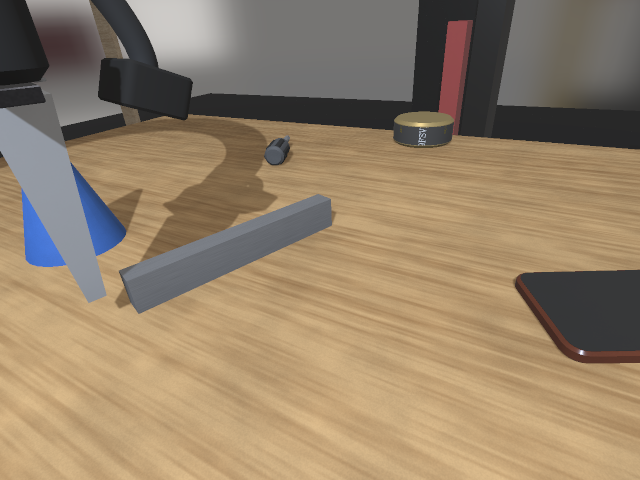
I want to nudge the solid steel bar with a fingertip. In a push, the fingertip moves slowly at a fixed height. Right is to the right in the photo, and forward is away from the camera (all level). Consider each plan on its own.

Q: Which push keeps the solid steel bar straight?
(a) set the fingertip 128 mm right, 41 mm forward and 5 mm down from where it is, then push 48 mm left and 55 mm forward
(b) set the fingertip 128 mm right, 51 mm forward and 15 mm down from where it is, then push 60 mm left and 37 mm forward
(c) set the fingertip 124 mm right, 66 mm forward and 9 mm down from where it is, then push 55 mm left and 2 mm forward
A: (c)
